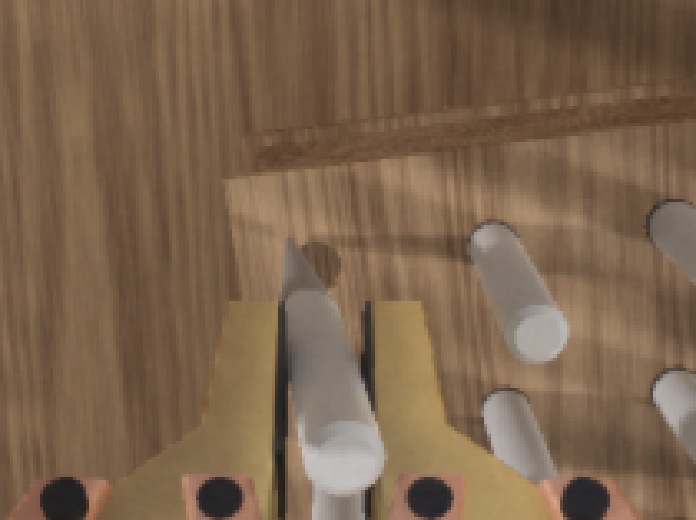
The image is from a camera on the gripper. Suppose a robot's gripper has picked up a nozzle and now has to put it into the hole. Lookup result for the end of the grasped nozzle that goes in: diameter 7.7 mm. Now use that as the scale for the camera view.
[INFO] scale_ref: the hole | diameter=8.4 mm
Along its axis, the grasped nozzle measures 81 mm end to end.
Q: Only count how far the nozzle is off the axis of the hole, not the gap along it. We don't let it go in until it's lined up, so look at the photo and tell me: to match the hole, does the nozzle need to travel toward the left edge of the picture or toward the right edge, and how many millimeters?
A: Toward the right edge, 4.4 mm

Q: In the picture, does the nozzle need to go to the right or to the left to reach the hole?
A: It needs to go to the right.

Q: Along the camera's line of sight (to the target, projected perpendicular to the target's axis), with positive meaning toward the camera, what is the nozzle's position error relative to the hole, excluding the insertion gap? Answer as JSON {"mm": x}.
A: {"mm": 4.5}

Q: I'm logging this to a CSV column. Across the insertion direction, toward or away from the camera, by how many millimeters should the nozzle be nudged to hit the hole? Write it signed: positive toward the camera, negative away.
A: -4.5

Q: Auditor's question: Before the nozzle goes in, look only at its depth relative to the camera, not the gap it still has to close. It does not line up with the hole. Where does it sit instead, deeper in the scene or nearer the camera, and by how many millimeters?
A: Nearer the camera, 4.5 mm

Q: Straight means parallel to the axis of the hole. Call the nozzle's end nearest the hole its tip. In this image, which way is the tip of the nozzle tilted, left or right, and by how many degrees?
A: Left, 5 degrees

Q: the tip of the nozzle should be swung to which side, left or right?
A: right
